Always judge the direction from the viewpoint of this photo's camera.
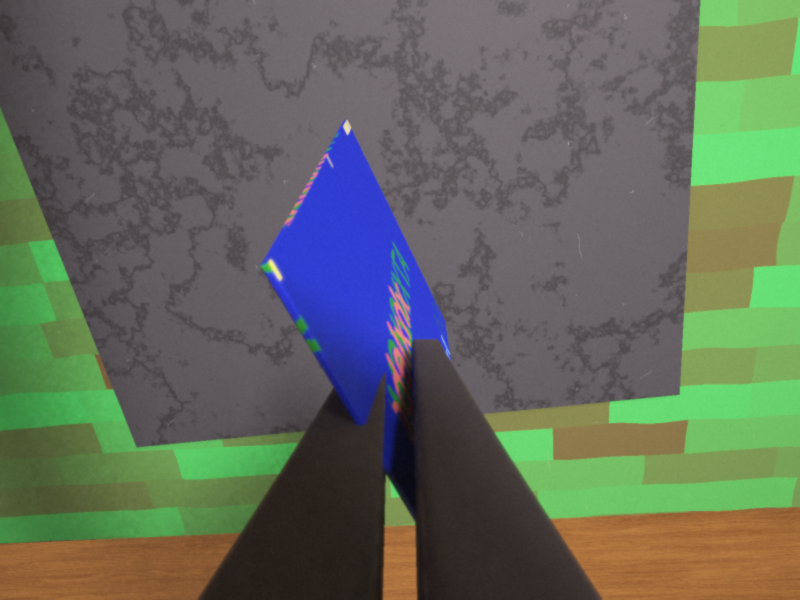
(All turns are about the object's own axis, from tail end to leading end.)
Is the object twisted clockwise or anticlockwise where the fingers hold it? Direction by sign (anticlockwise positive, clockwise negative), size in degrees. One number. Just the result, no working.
+25
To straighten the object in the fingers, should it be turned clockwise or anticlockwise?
Clockwise
